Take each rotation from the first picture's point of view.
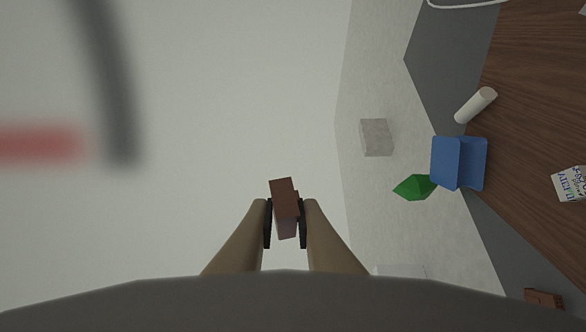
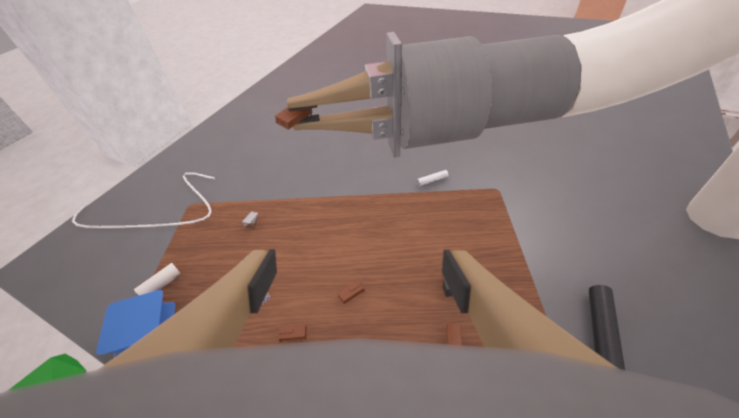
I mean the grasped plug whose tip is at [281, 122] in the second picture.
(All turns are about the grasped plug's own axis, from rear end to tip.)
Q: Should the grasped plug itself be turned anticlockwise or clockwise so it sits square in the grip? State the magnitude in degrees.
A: 12° clockwise
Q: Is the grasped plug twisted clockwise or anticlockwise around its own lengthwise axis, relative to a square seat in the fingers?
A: Anticlockwise
